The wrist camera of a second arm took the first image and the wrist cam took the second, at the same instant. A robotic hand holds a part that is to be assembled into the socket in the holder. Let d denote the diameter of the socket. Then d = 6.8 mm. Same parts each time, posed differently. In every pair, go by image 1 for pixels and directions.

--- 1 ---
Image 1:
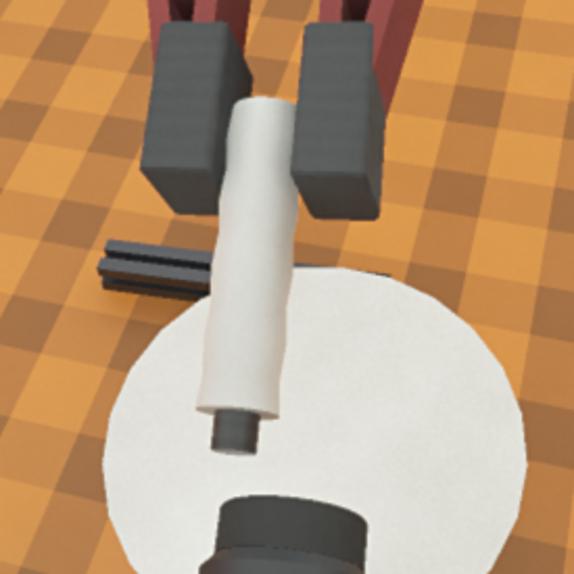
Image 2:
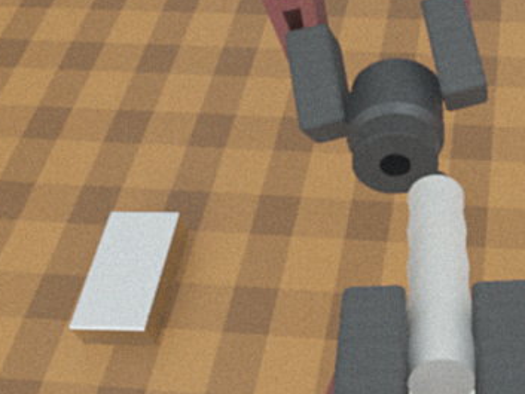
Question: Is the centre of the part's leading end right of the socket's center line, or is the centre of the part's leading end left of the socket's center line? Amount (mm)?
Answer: Left, 8.5 mm
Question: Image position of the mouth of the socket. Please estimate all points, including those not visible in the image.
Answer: (294, 513)

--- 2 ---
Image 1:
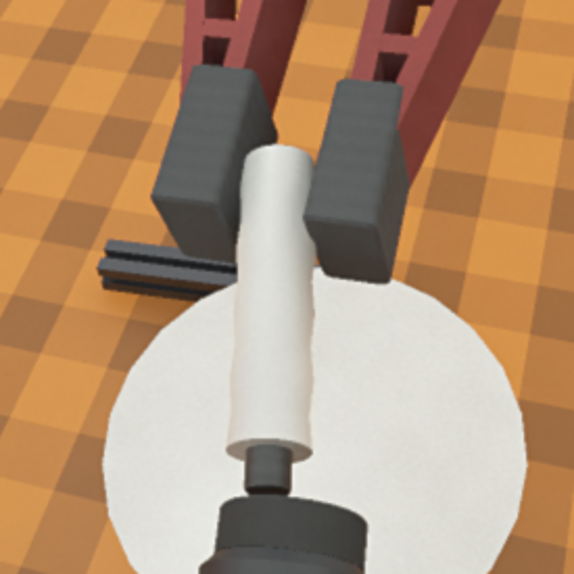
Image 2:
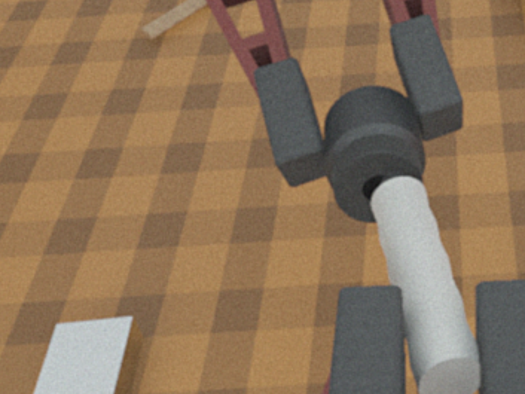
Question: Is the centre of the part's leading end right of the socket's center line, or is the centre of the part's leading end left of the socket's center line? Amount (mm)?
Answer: Left, 3.6 mm
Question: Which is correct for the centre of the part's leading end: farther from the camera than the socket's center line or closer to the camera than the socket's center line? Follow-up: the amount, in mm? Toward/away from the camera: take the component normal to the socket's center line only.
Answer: Closer, 1.7 mm
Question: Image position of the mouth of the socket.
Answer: (294, 513)

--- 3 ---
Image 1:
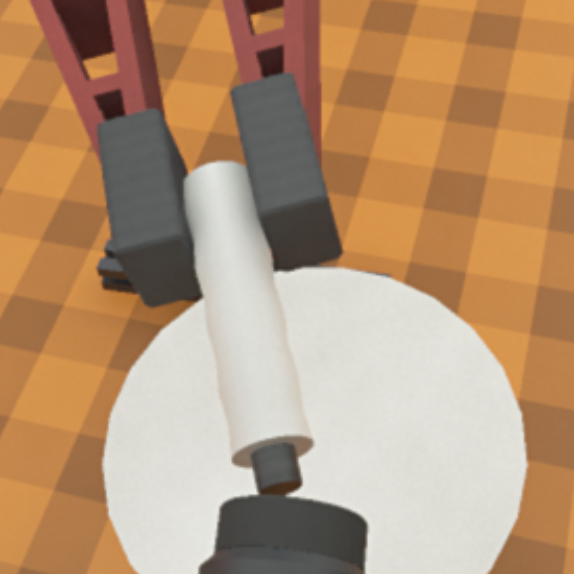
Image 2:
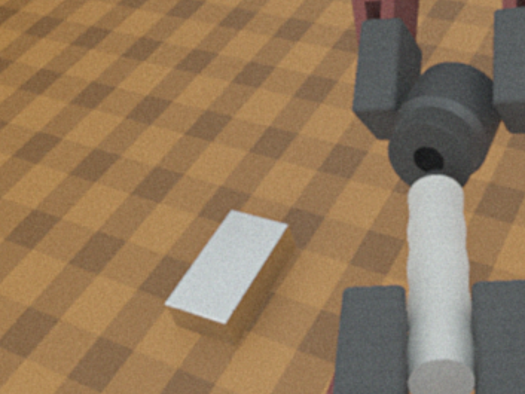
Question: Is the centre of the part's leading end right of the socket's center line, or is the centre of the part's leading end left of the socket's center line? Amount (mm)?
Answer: Left, 2.0 mm
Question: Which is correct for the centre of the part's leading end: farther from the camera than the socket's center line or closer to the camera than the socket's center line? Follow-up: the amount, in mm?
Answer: Farther, 2.8 mm
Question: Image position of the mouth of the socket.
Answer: (294, 513)

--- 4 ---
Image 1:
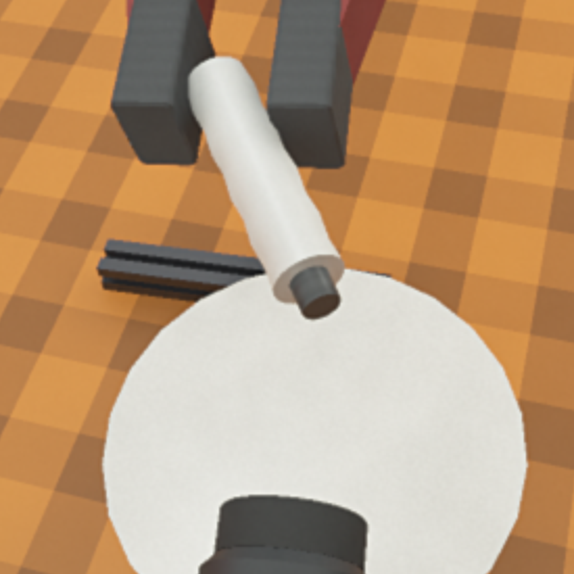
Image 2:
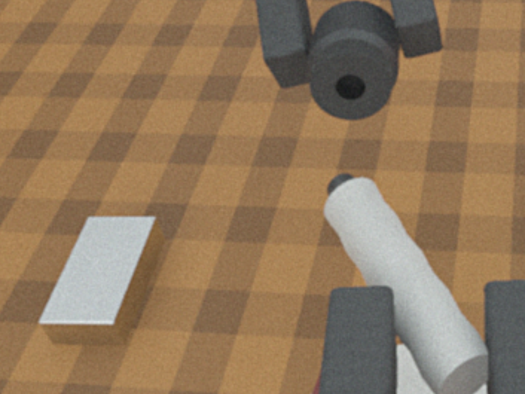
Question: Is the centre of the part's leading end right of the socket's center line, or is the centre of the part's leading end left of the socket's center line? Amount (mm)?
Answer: Right, 0.8 mm
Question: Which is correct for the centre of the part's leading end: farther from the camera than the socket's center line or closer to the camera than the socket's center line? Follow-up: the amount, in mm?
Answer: Farther, 3.7 mm
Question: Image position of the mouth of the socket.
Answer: (294, 513)
